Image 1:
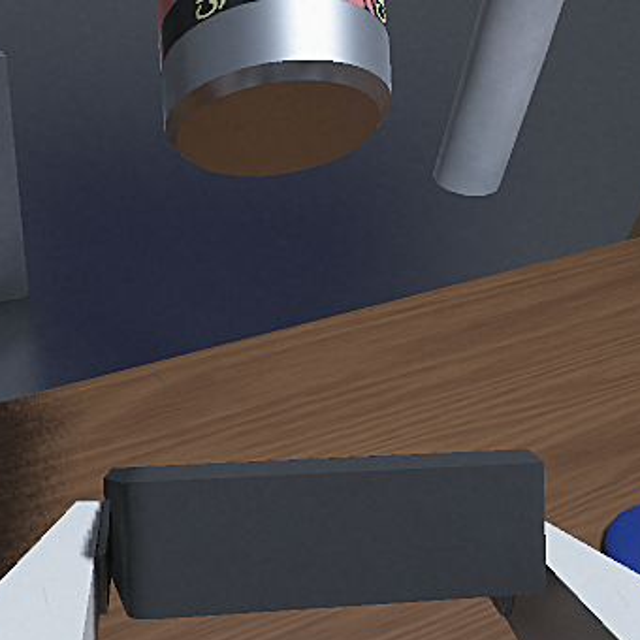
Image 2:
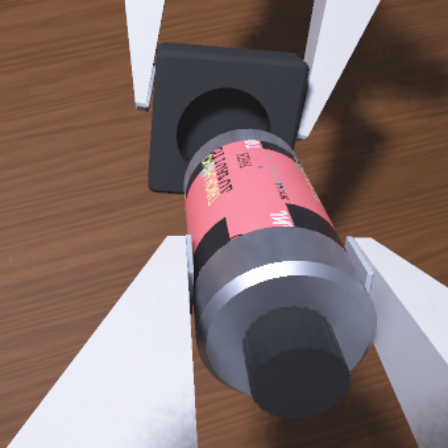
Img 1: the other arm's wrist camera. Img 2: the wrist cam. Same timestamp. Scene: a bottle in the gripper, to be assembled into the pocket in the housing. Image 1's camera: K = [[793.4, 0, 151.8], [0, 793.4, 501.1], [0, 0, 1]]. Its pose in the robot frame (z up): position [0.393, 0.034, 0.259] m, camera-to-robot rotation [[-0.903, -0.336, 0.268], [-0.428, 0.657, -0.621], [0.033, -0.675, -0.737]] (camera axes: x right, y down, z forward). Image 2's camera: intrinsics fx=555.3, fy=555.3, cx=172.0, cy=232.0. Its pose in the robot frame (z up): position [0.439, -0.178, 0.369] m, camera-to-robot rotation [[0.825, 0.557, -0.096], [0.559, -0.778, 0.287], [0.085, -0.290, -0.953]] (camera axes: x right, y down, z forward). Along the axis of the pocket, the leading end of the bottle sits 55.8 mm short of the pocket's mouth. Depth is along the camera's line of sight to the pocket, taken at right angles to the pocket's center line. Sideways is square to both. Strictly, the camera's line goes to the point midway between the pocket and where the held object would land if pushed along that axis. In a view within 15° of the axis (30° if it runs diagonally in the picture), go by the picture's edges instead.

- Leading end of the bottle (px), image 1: (276, 134)
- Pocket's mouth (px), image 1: (284, 460)
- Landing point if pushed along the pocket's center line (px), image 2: (224, 129)
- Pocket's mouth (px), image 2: (223, 135)
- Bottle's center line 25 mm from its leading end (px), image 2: (253, 220)
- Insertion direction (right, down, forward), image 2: [-0.02, -0.47, 0.88]
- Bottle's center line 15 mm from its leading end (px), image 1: (271, 47)
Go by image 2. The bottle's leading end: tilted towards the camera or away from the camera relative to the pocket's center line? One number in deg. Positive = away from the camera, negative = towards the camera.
-3
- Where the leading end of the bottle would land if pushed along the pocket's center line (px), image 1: (288, 459)
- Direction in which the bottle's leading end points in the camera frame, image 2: [-0.02, -0.52, 0.86]
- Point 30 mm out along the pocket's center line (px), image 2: (232, 160)
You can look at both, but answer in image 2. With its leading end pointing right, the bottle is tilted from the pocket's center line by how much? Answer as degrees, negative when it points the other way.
1
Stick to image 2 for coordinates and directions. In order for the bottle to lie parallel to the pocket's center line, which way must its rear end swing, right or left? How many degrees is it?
1° right
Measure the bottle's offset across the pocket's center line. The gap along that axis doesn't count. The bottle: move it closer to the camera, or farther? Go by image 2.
Farther
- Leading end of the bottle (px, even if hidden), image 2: (242, 182)
